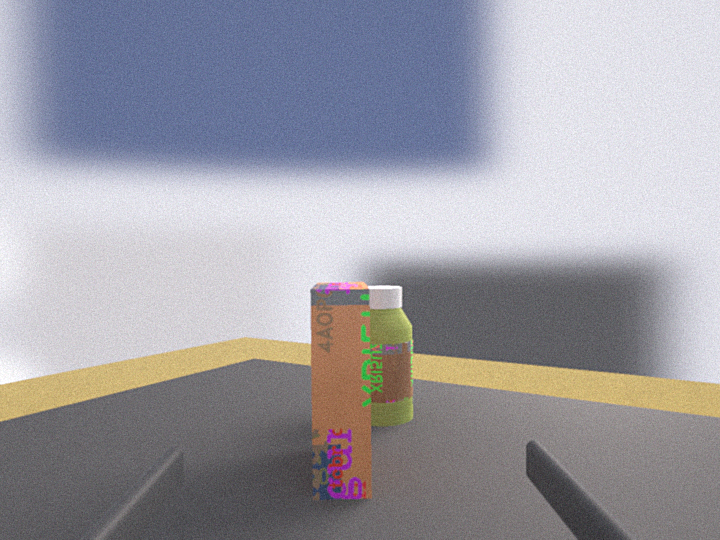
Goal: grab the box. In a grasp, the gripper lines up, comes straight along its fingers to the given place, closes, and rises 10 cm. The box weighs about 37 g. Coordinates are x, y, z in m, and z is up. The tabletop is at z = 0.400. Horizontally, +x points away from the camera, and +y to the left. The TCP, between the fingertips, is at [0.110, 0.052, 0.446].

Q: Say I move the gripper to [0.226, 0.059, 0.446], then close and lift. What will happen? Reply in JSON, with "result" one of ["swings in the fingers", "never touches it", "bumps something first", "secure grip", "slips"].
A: {"result": "secure grip"}

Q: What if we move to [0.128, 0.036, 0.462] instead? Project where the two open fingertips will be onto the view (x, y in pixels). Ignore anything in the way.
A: [250, 395] and [555, 391]

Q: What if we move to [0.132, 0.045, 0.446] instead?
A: [227, 437] and [523, 432]

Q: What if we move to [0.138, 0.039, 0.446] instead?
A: [249, 431] and [536, 427]

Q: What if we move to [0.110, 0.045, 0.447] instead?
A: [208, 462] and [548, 456]

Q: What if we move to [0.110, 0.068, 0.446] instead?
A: [131, 464] and [471, 459]

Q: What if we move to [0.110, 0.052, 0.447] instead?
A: [184, 462] and [524, 457]
